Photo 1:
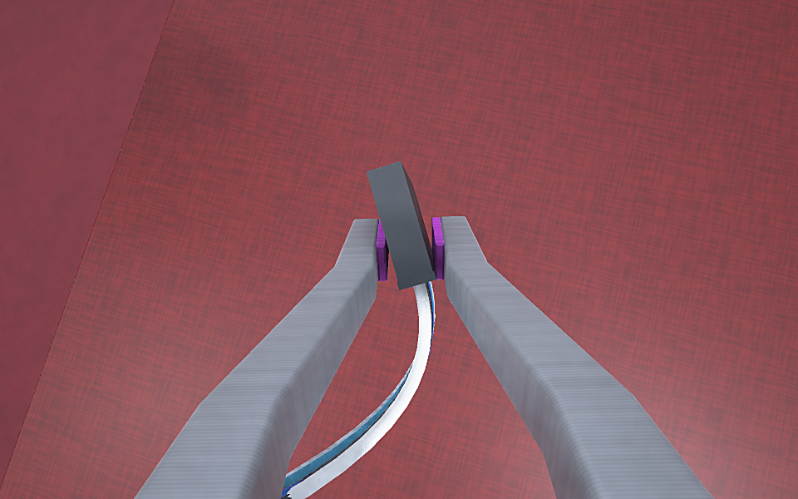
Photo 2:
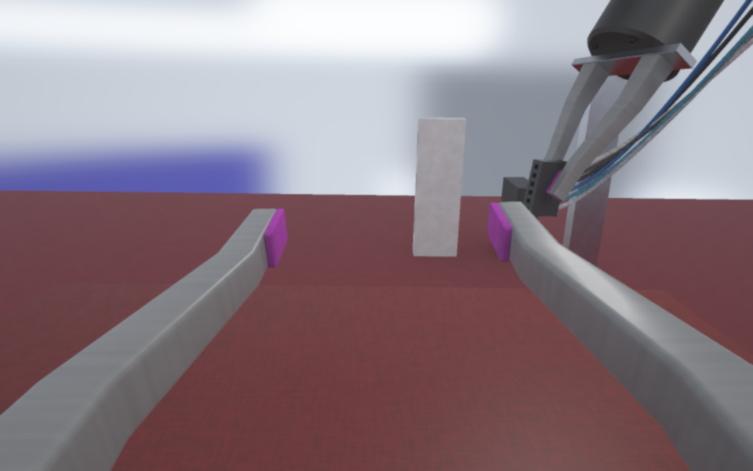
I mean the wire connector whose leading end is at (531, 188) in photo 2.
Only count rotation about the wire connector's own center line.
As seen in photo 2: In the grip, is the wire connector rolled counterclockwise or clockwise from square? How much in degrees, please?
clockwise, 5°
